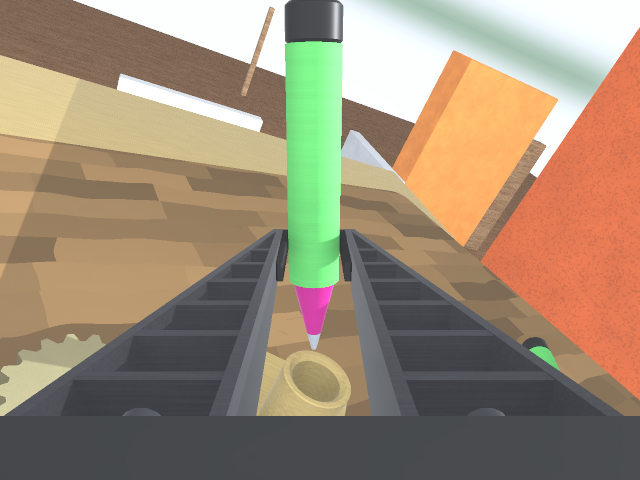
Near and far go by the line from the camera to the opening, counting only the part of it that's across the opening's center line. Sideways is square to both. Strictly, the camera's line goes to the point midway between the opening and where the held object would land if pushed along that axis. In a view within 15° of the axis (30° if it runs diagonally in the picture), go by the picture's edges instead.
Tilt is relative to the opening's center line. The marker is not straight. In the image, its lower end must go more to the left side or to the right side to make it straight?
left
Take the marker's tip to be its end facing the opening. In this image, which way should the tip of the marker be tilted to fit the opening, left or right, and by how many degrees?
Left, 25 degrees
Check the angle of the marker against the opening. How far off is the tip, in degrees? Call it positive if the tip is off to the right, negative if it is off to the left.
+25°
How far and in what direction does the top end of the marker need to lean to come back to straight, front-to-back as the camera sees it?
4° toward the camera
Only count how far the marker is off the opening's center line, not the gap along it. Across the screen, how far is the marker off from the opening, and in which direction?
7 mm to the left
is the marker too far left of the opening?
yes
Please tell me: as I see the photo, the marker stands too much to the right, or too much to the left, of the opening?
Too much to the left
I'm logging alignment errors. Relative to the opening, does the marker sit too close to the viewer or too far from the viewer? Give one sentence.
It sits too far from the viewer.
